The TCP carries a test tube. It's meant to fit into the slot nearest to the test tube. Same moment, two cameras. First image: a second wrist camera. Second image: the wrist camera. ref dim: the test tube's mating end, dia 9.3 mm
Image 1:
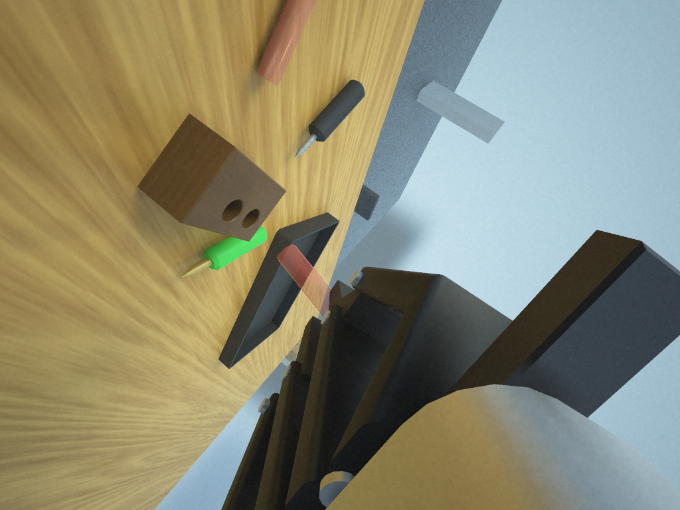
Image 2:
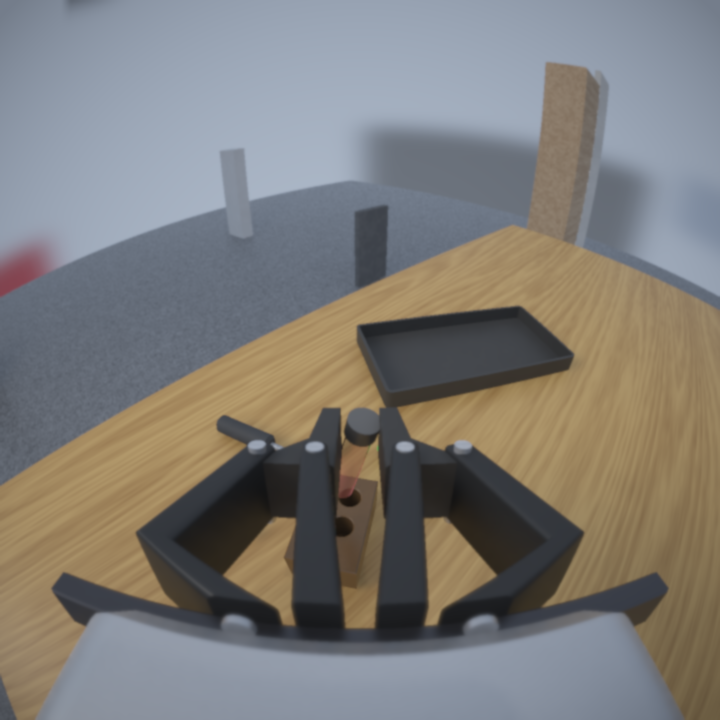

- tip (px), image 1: (285, 251)
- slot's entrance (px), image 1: (233, 211)
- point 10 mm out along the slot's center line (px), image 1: (250, 224)
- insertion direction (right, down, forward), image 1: [-0.78, -0.59, 0.19]
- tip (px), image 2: (341, 489)
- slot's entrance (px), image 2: (341, 526)
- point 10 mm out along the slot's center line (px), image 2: (340, 516)
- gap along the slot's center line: 28.2 mm
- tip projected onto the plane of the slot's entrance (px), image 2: (343, 520)
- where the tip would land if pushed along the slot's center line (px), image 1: (237, 213)
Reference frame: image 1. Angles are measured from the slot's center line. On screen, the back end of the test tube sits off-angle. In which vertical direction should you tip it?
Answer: Up
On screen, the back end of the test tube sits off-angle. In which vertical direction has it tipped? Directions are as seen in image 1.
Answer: Down
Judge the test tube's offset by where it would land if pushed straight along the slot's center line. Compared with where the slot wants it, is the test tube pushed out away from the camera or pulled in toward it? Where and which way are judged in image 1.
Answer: Pushed out
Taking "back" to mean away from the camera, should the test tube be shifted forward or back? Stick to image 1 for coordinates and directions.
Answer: forward
